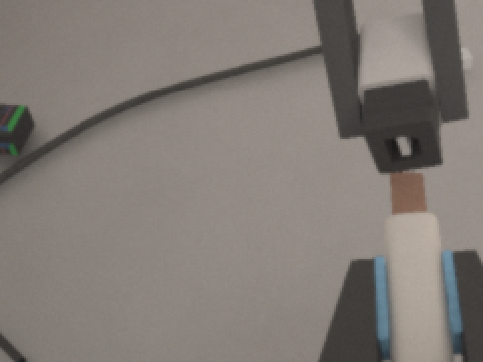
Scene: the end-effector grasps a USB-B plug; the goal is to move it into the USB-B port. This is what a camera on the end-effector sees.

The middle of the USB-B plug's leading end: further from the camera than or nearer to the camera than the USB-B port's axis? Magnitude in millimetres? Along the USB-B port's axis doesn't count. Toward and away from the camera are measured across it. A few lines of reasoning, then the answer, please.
Leading end at (407, 182), USB-B port at (404, 149)
Gap along the axis ≈ 7.3 mm
Pushed straight in, it lands at (406, 156)
Its miss has a component of 7.1 px further from the camera
Scale that way ≈ 2.78 px/mm
Offset = 7.1 / 2.78 = 2.6 mm
Answer: 2.6 mm further
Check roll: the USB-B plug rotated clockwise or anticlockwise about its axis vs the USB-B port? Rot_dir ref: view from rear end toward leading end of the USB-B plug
clockwise
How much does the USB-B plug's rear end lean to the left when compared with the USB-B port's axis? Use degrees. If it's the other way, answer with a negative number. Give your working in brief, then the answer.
Leading end at (407, 182)
30 mm back along its center line: (417, 306)
If it were straight, that would be at (411, 306)
The difference has a component of 5.8 px to the right
At about 5.28 px/mm, that's 5.8 / 5.28 = 1.1 mm
Its rear end leans asin(1.1 / 30) = 2° that way, so its leading end points to the left
Answer: -2
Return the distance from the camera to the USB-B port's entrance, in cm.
13.5 cm
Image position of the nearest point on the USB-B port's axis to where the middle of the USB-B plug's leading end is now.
(405, 175)
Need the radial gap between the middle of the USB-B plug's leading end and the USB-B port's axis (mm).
2.6
